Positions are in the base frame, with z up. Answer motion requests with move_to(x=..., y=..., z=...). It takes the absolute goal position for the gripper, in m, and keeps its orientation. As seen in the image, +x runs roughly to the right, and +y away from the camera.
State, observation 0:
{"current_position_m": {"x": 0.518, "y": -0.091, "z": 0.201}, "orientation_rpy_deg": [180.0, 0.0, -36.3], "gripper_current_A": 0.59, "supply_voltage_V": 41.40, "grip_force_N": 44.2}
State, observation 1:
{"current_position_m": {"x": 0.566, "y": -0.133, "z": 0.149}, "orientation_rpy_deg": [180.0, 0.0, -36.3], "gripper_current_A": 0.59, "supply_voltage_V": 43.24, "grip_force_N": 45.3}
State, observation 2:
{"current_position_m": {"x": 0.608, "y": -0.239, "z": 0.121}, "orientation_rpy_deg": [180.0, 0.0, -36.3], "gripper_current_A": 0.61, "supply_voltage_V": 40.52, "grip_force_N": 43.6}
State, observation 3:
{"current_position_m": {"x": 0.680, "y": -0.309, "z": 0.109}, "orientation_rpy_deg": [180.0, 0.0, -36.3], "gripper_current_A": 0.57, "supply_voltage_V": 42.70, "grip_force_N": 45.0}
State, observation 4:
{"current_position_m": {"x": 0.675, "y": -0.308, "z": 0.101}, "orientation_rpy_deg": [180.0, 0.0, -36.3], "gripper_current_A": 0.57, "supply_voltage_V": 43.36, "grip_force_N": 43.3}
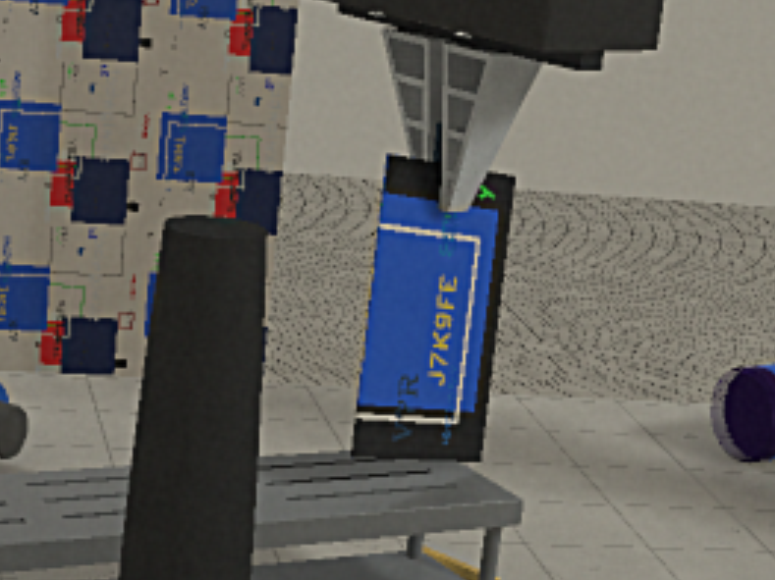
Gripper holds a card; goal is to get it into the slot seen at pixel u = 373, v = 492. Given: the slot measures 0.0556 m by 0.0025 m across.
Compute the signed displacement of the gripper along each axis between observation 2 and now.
{"x": 0.067, "y": -0.069, "z": -0.020}
